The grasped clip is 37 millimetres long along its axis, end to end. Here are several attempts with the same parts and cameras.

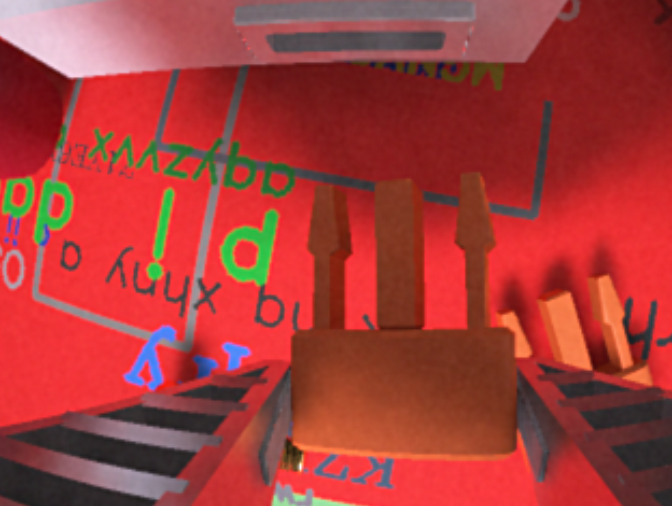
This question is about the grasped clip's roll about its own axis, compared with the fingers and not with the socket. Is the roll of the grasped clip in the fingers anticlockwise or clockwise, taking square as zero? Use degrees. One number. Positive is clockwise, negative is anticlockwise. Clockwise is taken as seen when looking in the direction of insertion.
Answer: -14
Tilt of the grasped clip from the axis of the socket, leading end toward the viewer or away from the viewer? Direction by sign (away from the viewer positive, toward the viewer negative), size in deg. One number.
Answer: 8
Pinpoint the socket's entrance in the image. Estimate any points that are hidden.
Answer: (355, 41)
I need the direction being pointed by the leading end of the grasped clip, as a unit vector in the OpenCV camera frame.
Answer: [-0.02, -0.96, 0.29]

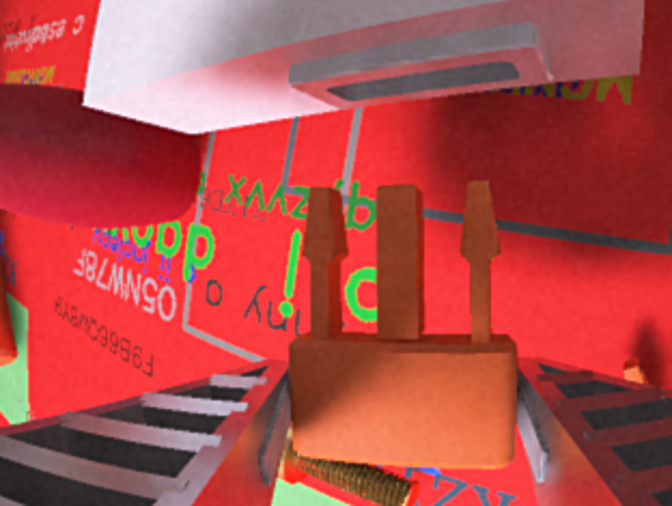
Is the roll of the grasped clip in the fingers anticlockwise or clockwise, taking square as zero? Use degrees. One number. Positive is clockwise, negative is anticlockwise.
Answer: -11
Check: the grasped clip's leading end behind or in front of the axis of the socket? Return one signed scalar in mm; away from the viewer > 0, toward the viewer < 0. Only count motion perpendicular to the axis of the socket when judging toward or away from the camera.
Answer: 1
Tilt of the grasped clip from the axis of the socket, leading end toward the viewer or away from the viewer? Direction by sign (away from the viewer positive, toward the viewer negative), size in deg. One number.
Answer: 0
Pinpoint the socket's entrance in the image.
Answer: (420, 82)
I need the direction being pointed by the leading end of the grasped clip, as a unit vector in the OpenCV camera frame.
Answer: [-0.01, -0.99, 0.14]

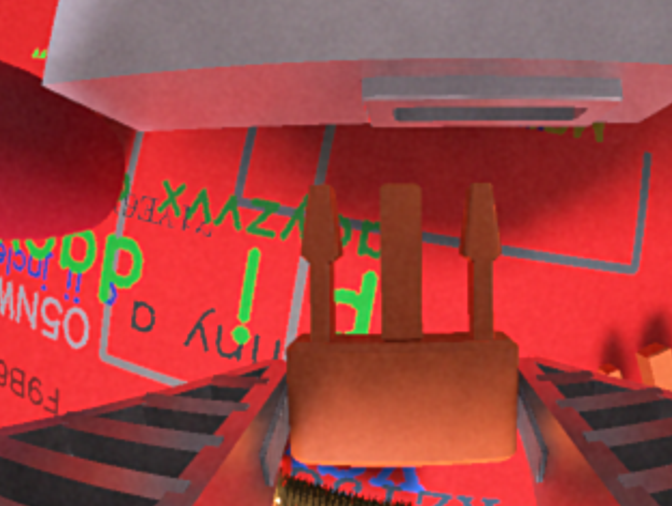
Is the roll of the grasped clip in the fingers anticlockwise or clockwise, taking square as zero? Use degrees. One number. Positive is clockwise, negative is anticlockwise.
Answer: 0
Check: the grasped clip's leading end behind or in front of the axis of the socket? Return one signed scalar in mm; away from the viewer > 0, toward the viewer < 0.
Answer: -2
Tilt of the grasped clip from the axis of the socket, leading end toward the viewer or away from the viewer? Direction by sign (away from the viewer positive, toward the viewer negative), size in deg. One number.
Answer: 0
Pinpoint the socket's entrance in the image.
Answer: (490, 113)
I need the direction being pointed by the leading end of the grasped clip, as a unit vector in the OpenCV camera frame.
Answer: [-0.01, -0.99, 0.14]

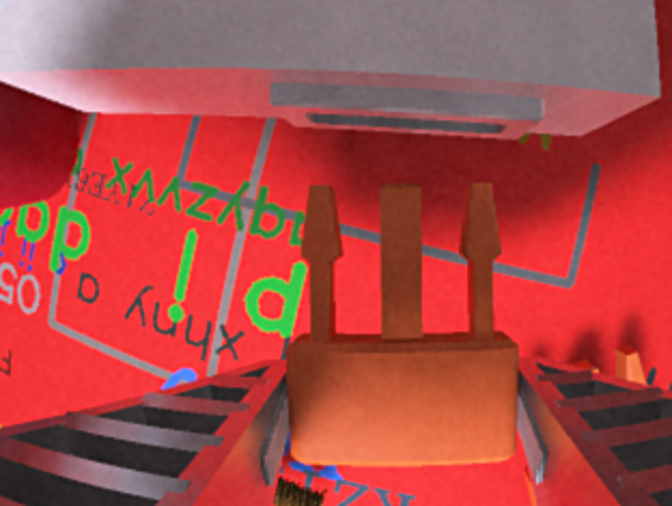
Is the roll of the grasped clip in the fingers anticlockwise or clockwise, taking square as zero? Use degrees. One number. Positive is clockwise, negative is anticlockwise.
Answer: 0
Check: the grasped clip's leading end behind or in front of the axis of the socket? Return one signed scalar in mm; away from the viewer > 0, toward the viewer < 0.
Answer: 0
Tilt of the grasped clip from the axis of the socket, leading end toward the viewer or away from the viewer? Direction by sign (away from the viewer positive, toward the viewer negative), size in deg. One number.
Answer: 3
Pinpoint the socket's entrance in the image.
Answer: (405, 123)
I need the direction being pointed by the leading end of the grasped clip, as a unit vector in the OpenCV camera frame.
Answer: [-0.01, -0.99, 0.14]

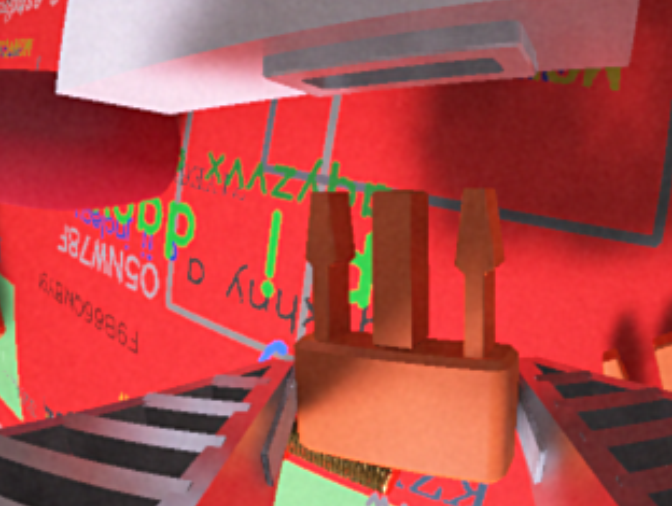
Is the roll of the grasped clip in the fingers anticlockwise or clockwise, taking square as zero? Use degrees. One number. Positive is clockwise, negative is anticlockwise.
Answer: -23
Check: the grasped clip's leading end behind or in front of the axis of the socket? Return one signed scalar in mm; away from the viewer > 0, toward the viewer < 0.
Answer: 0
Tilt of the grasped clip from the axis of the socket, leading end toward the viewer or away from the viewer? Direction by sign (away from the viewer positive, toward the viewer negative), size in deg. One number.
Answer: 0
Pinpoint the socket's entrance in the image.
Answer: (399, 74)
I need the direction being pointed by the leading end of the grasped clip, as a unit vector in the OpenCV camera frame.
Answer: [-0.01, -1.00, 0.06]

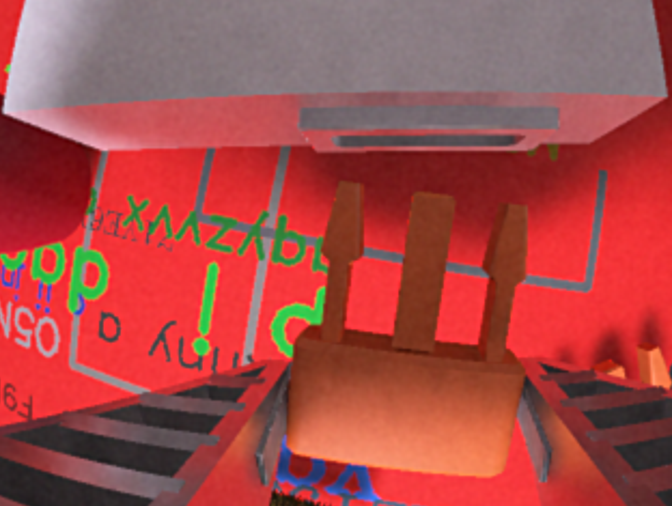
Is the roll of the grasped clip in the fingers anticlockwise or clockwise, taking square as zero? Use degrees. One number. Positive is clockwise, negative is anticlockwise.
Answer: 0
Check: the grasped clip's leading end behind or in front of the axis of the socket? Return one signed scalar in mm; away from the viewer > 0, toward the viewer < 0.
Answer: -6
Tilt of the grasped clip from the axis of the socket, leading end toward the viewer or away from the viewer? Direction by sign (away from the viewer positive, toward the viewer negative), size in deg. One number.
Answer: -6
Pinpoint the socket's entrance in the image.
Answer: (428, 140)
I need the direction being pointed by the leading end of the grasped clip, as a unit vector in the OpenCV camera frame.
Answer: [0.14, -0.99, 0.03]

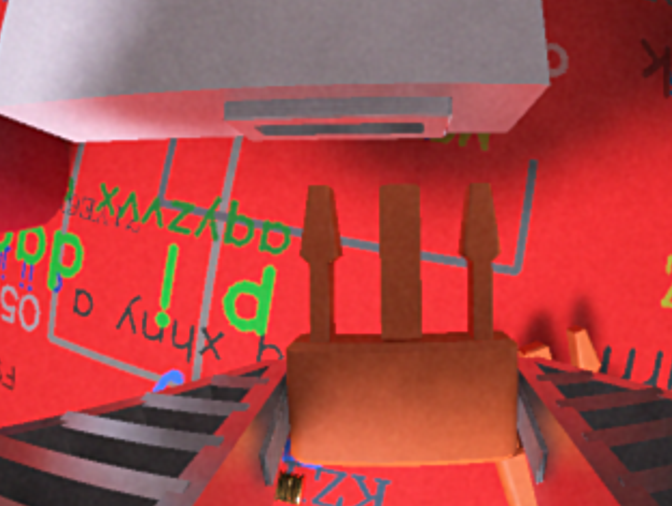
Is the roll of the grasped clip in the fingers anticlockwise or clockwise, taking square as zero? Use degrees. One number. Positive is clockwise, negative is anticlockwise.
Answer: 0
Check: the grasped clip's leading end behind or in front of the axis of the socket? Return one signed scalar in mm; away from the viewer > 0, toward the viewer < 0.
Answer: -12
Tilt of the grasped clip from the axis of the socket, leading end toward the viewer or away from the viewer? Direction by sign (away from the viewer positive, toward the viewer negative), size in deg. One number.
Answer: 0
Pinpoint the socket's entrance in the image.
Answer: (339, 129)
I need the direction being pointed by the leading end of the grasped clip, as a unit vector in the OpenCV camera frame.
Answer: [-0.02, -0.99, 0.14]

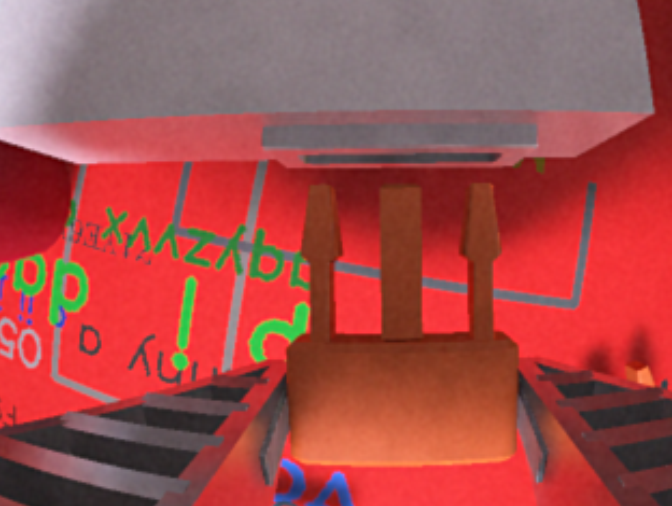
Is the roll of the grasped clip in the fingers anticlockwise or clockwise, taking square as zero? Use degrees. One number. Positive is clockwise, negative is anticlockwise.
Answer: 0
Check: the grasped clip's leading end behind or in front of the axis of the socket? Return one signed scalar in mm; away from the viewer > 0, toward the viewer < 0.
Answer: 0
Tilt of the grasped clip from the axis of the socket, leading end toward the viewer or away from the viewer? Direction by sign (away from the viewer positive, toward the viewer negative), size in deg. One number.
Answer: 0
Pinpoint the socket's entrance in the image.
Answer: (400, 158)
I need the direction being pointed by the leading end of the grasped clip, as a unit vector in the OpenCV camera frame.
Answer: [-0.01, -0.99, 0.14]
